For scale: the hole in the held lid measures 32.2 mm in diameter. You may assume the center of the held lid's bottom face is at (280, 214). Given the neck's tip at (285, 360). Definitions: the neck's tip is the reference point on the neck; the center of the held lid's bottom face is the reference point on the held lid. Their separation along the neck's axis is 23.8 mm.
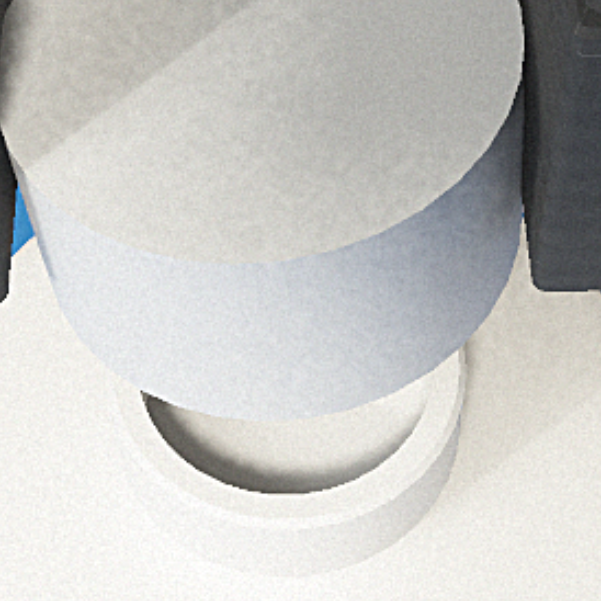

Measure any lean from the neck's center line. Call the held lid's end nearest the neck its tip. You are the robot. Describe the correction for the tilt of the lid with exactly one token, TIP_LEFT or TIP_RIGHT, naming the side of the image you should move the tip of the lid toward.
TIP_LEFT

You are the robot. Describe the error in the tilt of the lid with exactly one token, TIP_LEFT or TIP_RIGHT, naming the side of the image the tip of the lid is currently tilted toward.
TIP_RIGHT

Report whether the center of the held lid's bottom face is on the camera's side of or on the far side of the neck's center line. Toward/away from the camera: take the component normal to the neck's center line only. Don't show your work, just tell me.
Camera's side

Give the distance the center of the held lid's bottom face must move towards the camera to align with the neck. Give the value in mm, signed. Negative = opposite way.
-1.0

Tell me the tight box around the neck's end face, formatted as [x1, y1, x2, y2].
[113, 218, 458, 518]

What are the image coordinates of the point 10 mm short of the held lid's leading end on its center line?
(268, 133)

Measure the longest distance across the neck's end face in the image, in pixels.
345

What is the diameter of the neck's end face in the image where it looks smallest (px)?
299

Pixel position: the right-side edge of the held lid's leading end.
(520, 197)

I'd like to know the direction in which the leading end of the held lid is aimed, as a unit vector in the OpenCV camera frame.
[0.11, 0.62, 0.78]

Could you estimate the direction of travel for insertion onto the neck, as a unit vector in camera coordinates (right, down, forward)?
[0.03, 0.60, 0.80]

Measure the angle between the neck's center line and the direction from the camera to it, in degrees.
30

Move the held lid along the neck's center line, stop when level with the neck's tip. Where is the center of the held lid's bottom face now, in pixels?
(284, 370)

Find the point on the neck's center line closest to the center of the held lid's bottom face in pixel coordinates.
(281, 203)

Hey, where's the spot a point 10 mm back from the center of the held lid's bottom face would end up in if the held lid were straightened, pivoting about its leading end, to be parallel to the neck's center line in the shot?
(278, 135)
